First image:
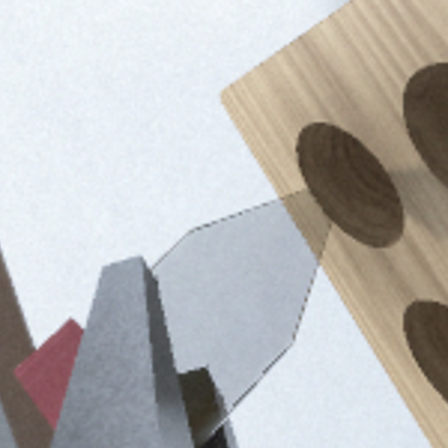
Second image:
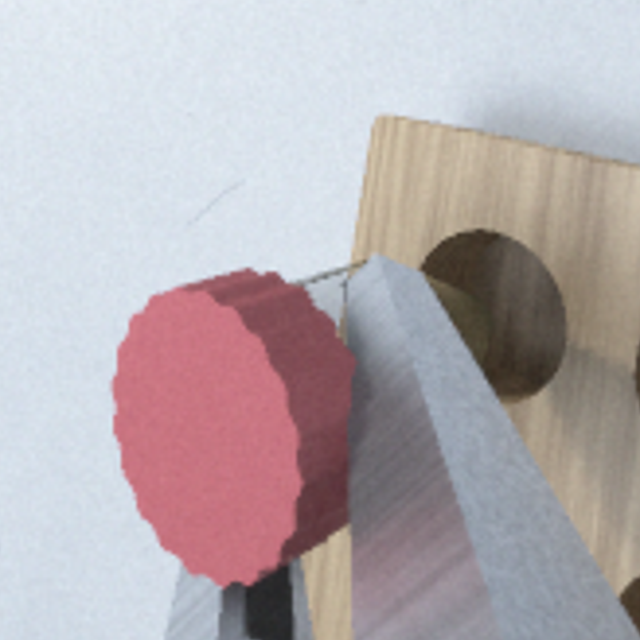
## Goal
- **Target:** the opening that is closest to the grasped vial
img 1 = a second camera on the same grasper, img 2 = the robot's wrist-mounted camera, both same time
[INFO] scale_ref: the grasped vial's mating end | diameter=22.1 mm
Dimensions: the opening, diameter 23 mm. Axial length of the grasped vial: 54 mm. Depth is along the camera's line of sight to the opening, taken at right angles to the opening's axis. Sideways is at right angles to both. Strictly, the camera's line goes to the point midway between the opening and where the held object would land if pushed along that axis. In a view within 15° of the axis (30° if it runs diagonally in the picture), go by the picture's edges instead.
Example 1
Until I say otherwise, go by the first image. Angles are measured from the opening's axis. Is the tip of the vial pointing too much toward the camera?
Yes
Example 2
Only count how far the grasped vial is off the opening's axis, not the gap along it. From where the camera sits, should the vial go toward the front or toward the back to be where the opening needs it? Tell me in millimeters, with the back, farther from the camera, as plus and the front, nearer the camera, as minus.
+1.1 mm
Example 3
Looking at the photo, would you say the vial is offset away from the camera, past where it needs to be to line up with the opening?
No
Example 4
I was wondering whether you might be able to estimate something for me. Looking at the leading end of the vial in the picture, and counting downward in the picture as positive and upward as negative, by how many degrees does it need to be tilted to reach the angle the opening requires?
+9.0°
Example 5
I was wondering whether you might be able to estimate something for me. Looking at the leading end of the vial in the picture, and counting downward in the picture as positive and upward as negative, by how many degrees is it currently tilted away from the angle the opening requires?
-9.0°
